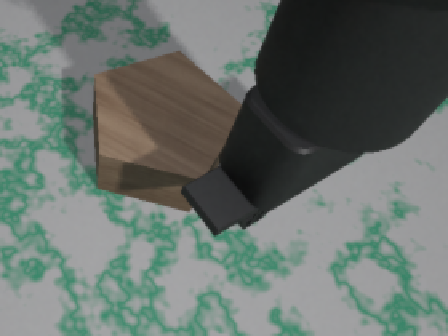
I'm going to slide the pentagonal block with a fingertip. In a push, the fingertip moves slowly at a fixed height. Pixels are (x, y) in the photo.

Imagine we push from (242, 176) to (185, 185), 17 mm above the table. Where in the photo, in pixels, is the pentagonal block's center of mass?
(159, 130)

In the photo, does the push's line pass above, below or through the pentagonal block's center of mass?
Below it

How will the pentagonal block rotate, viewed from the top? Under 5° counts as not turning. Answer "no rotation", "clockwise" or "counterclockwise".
clockwise
